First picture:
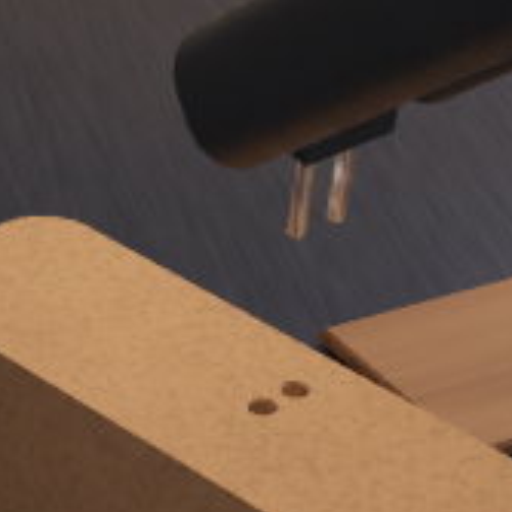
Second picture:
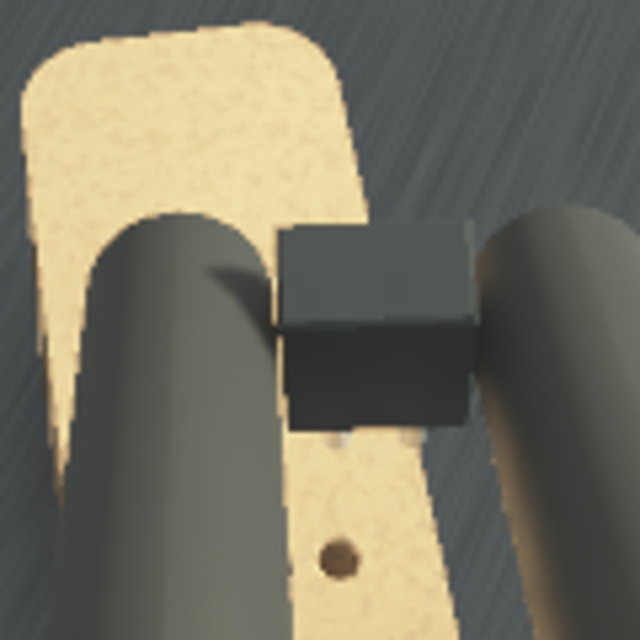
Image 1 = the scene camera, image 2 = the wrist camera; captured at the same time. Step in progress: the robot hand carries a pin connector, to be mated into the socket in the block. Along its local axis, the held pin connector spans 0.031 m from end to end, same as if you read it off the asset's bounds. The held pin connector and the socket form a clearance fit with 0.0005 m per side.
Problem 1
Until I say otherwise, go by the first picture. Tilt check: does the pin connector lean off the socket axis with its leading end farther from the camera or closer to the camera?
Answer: Farther
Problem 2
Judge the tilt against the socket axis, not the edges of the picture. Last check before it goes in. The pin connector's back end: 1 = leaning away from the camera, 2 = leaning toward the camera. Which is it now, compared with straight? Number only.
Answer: 2
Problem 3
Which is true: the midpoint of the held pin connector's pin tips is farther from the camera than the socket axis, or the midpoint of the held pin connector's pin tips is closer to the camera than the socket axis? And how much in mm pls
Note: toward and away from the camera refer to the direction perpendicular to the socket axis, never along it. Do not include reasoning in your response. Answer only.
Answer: 3 mm farther
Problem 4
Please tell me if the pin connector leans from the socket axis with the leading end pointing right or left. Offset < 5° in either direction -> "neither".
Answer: neither
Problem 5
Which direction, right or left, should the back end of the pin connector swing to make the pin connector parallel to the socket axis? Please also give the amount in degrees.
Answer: 2° left
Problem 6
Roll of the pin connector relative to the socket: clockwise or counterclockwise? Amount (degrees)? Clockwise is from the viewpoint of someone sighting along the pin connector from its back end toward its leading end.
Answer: 8° clockwise
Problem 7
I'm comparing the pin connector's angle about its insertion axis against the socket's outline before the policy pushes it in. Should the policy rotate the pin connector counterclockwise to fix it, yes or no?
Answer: Yes.
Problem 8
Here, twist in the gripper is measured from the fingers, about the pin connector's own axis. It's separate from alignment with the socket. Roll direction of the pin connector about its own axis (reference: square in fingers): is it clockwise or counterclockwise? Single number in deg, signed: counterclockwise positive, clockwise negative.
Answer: 0
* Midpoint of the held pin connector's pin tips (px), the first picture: (316, 224)
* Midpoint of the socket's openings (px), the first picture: (278, 397)
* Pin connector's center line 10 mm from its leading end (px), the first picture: (329, 141)
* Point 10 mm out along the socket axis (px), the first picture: (286, 315)
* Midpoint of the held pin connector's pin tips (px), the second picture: (374, 434)
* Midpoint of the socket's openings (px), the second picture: (303, 563)
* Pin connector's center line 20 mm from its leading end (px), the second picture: (374, 334)
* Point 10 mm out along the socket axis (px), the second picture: (309, 505)
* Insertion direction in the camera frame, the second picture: [-0.02, 0.64, 0.77]
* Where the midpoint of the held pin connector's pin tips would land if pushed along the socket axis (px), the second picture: (356, 548)
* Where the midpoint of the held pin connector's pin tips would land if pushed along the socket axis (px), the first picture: (300, 382)
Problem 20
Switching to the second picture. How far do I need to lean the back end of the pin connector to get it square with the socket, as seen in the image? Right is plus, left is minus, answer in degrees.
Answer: 3°
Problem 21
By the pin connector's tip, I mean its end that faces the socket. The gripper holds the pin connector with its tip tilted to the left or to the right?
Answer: The tip is tilted to the right.
